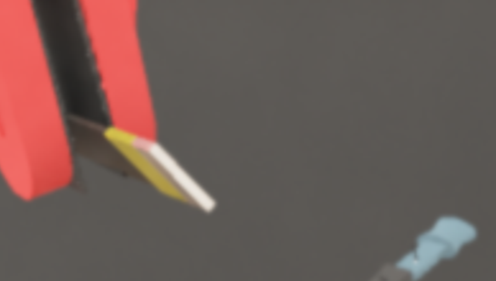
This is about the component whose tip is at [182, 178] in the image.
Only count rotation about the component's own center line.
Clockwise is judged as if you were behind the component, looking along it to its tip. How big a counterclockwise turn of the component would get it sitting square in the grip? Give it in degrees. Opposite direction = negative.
29
